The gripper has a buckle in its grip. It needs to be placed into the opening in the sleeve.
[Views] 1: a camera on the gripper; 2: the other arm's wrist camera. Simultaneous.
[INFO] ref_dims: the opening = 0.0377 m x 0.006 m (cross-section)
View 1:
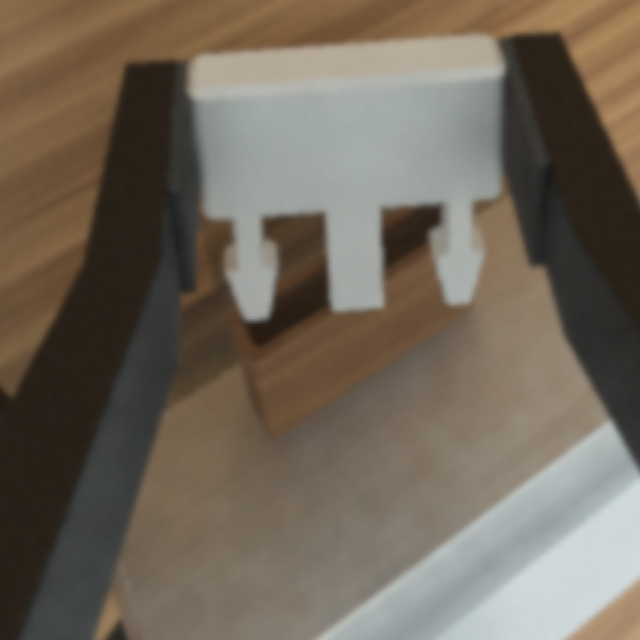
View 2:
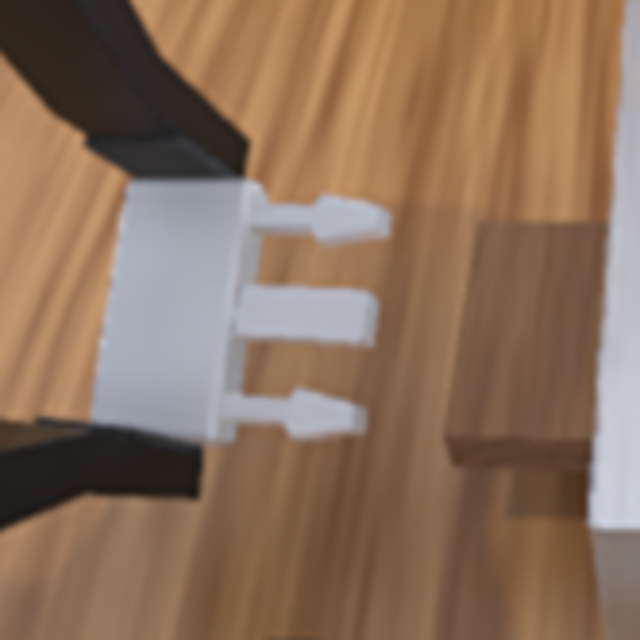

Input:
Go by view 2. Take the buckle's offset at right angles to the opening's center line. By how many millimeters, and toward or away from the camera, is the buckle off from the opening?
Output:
10.9 mm toward the camera.
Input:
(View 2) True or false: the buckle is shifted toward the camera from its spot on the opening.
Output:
True
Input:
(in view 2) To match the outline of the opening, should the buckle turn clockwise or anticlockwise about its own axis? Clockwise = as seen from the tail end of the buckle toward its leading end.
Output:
anticlockwise
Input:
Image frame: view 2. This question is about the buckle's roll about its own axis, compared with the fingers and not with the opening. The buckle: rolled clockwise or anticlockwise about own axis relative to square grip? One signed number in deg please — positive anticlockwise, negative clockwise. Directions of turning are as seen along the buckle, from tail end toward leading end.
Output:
0
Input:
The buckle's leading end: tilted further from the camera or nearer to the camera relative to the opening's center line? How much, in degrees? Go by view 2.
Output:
nearer, 7°
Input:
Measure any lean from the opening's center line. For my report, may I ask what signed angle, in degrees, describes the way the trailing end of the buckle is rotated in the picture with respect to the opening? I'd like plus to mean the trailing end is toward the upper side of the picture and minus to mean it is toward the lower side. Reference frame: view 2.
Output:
+2°
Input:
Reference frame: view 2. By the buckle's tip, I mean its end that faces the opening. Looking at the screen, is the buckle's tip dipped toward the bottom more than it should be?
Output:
Yes
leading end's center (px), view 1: x=356, y=296
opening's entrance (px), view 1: x=351, y=268
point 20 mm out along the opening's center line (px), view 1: x=341, y=192
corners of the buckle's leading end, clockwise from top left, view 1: x=243, y=289, x=465, y=273, x=471, y=303, x=243, y=320
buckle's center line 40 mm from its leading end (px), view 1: x=346, y=88
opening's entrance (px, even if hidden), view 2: x=465, y=338
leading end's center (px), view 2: x=371, y=319
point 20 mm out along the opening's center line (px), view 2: x=339, y=336
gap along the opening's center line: 11.8 mm
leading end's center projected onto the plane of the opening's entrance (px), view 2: x=450, y=320
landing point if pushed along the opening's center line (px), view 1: x=362, y=340
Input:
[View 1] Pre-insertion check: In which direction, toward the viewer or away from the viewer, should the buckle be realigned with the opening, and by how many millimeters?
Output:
Away from the viewer, 11.2 mm
